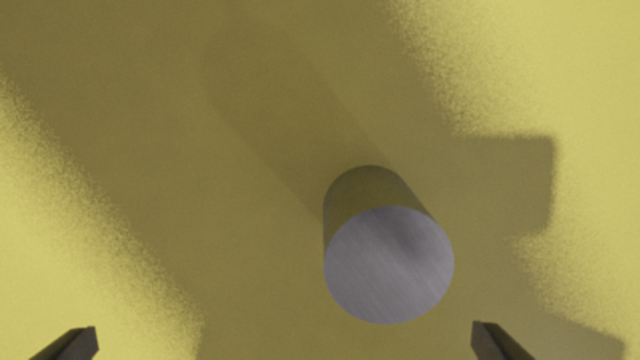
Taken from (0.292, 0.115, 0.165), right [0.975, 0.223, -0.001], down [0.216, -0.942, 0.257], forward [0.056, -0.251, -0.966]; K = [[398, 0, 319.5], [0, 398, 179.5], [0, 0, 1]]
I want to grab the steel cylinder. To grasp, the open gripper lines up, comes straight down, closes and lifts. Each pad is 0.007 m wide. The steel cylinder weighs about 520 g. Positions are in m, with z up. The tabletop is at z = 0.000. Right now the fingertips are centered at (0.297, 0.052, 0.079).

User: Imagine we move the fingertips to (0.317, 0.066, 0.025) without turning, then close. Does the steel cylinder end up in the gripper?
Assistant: Yes.

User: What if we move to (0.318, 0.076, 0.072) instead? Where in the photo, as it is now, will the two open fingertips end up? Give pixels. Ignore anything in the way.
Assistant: (202, 254) and (570, 249)
